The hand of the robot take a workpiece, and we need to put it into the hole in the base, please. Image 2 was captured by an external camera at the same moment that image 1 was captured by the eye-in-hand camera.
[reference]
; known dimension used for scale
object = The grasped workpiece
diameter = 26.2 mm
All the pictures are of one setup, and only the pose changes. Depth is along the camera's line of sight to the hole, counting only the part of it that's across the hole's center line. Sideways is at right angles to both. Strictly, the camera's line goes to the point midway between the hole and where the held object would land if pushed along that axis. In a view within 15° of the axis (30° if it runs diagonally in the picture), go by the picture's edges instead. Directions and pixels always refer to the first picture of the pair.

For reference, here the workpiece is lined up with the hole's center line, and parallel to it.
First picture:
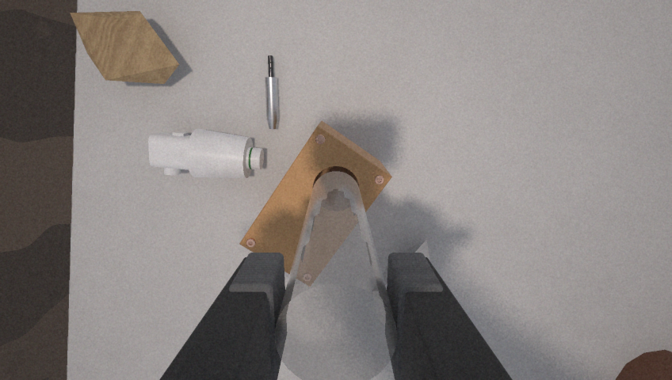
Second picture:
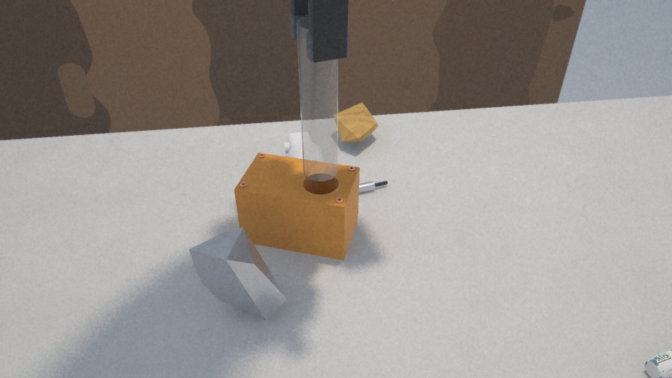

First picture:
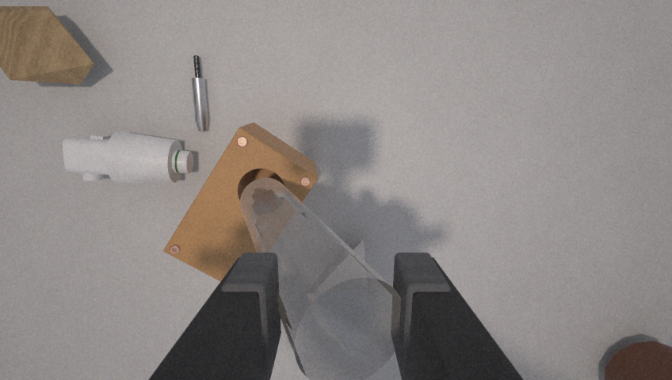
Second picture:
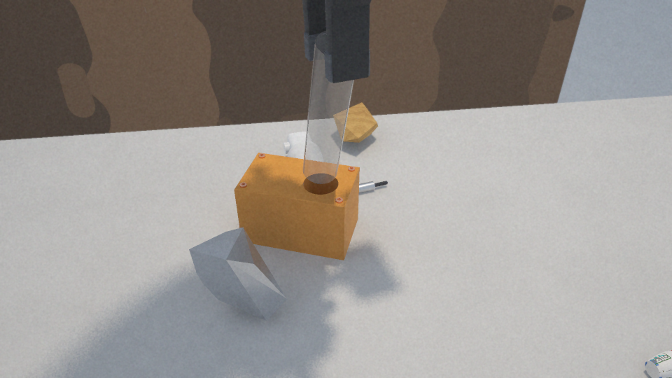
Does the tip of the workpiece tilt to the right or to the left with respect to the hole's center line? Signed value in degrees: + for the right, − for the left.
-14
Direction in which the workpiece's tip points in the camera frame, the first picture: [-0.36, -0.21, 0.91]

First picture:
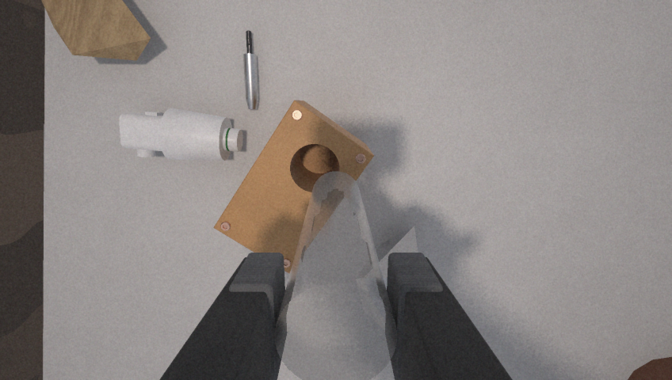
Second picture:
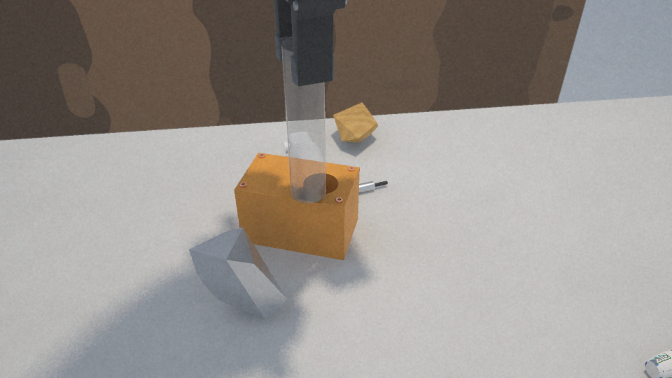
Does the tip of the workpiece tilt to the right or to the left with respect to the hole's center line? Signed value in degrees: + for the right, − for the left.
0
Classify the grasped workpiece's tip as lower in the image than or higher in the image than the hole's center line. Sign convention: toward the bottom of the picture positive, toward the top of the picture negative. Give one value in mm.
14
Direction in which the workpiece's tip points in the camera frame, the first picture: [0.00, -0.25, 0.97]

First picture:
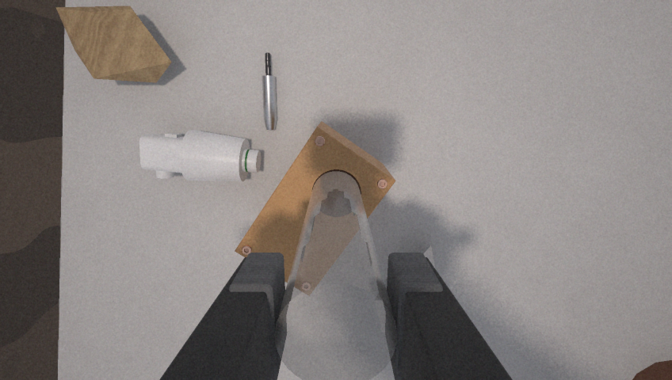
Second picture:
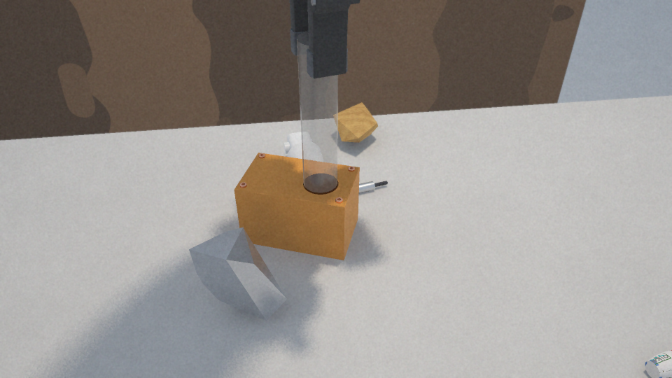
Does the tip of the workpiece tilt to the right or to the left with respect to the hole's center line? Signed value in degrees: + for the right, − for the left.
0
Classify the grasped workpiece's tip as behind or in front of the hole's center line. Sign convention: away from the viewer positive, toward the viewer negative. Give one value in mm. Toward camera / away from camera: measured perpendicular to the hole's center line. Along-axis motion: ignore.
0
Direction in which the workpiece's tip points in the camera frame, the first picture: [0.00, -0.25, 0.97]

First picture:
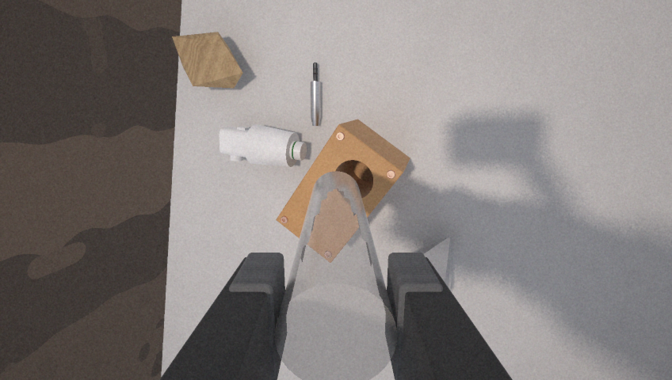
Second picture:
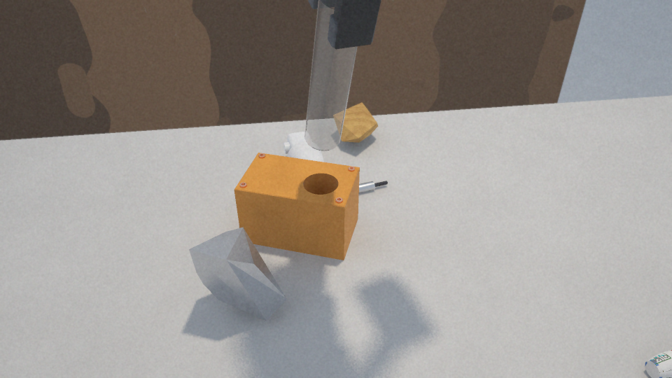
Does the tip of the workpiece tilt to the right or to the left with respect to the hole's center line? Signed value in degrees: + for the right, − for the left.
-17
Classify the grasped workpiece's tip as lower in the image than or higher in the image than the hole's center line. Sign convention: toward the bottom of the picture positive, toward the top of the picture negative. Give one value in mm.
-2
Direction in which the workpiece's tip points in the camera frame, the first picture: [0.00, -0.25, 0.97]

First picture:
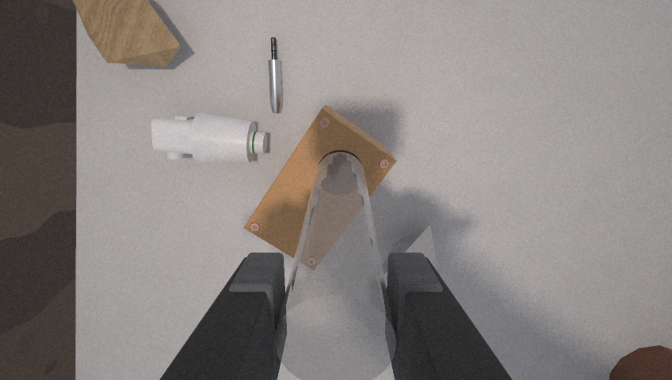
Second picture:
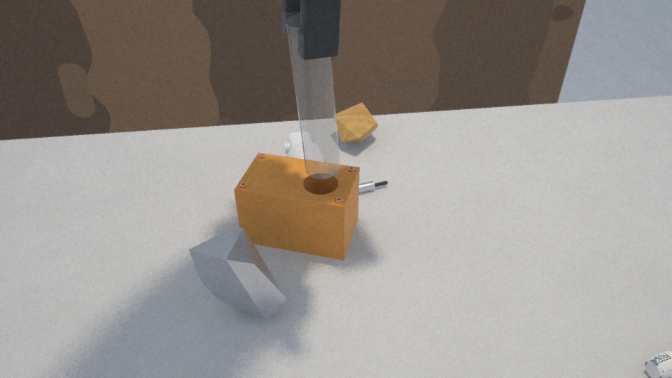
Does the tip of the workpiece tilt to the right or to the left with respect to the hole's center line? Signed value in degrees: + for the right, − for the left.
1
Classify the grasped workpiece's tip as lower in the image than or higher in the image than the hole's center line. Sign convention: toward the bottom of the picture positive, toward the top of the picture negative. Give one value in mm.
-2
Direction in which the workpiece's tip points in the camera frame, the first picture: [0.02, -0.36, 0.93]
